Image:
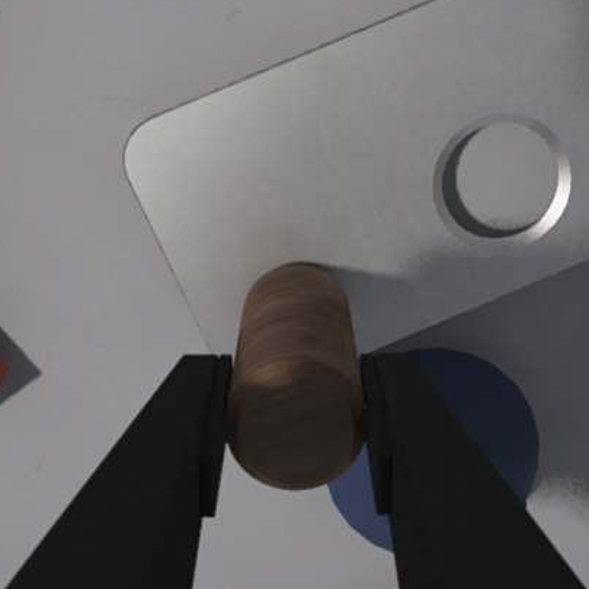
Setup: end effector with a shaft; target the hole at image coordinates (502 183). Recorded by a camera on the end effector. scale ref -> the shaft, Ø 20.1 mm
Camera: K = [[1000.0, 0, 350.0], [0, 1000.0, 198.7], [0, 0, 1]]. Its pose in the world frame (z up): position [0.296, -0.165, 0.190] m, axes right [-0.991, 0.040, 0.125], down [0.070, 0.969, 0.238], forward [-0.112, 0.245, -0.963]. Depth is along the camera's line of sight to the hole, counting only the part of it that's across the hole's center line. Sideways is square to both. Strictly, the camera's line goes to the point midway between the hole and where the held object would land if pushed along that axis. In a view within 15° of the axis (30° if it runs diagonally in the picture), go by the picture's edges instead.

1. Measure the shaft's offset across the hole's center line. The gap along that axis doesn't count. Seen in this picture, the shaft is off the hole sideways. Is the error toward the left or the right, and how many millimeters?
Toward the left, 45.6 mm
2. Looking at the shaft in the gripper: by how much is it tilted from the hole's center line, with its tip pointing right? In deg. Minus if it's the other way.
2.9
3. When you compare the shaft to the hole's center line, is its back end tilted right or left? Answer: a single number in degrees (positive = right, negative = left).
-2.9
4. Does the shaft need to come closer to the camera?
Yes.
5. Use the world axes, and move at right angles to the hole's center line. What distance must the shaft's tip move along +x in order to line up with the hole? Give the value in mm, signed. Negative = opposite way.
-39.9
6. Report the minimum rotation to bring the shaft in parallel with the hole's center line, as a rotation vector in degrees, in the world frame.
[-2, -4, 0]
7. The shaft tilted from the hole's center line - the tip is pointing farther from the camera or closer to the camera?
Farther
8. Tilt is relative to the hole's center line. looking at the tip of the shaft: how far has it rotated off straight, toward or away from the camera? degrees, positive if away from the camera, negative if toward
+3.5°
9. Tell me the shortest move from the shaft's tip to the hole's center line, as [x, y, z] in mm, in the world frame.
[-39.9, -22.1, 0.0]
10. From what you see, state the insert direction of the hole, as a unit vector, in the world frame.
[0.00, 0.00, -1.00]
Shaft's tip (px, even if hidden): (296, 312)
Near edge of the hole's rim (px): (473, 132)
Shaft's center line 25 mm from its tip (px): (296, 362)
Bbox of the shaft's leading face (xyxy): [253, 271, 339, 352]
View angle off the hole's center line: 20.4°
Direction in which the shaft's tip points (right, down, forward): [-0.05, -0.21, 0.98]
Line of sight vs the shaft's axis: 18.8°
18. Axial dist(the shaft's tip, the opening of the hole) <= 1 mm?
Yes
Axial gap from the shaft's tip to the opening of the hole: 0.8 mm
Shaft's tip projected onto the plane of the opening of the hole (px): (296, 311)
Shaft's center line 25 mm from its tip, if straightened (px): (307, 365)
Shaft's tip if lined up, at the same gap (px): (503, 184)
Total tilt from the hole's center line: 4.5°
